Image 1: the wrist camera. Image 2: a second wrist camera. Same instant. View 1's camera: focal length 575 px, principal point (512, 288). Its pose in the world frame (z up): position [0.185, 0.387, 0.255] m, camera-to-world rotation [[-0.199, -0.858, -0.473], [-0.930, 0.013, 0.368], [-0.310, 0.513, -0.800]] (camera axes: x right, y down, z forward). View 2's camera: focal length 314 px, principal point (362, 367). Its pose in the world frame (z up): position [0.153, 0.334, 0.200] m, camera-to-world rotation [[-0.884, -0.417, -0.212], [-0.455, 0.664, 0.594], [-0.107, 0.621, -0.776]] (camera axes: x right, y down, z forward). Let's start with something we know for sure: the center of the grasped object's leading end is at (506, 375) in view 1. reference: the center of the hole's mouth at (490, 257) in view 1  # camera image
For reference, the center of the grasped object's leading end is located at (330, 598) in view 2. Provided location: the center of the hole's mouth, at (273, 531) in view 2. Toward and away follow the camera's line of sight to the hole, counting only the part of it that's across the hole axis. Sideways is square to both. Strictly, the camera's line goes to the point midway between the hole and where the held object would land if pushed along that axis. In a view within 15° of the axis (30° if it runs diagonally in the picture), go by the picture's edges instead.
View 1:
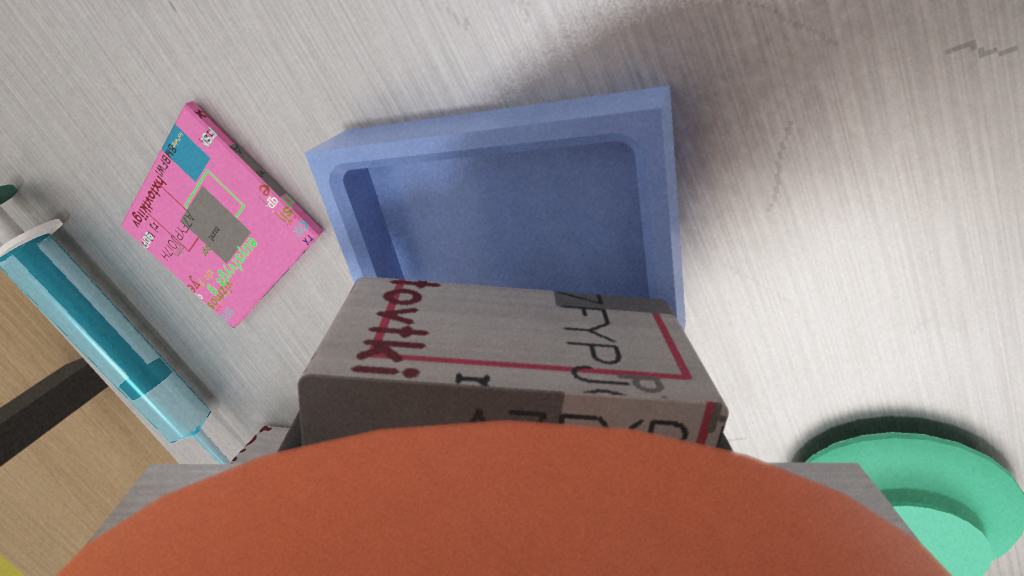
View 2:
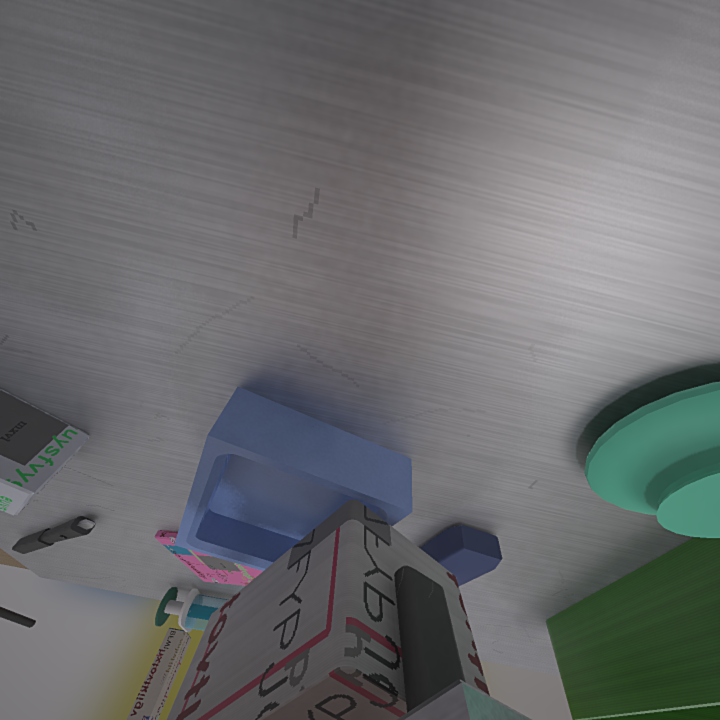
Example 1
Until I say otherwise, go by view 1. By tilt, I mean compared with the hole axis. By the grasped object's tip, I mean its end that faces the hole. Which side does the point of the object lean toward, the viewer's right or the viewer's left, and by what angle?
The viewer's left, 13°

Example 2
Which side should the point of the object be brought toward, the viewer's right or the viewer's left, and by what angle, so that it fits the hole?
The viewer's right, 13°

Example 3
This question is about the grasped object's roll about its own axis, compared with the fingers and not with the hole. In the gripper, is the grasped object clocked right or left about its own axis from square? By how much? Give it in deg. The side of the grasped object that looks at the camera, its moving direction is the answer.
right, 5°

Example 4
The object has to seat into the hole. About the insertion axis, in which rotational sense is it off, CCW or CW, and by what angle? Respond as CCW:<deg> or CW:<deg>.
CW:16

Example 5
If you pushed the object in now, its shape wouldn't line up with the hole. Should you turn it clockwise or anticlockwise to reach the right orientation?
Turn it anticlockwise.

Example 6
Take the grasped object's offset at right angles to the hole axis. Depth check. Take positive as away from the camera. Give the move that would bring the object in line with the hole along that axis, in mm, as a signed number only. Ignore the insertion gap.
-13.5

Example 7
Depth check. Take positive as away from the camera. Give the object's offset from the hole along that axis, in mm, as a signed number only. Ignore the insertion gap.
+13.5

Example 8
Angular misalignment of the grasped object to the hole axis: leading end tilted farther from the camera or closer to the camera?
farther

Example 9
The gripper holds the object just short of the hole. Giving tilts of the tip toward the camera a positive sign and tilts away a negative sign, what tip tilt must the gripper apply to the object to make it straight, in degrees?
+15°

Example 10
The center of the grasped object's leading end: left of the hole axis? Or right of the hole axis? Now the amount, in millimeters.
right, 14.6 mm

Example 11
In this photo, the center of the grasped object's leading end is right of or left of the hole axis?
right
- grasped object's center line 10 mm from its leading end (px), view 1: (506, 406)
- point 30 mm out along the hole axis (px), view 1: (426, 346)
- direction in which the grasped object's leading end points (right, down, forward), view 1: [-0.01, -0.42, 0.91]
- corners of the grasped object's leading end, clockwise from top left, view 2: (208, 616), (353, 495), (459, 578), (312, 676)
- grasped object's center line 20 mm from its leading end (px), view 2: (320, 696)
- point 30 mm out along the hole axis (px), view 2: (228, 671)
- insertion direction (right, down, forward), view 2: [0.11, -0.62, 0.78]
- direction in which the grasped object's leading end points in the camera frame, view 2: [0.00, -0.33, 0.94]
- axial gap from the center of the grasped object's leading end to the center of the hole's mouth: 12.8 mm
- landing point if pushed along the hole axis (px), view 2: (338, 547)
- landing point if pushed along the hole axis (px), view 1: (525, 337)

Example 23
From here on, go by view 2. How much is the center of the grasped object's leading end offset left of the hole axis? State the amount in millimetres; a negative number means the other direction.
-19.8

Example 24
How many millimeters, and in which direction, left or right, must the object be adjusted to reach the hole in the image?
19.8 mm, left

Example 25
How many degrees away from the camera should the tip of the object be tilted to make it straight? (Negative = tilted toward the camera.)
-20°

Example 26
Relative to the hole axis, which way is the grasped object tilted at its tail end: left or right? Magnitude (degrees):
right, 1°
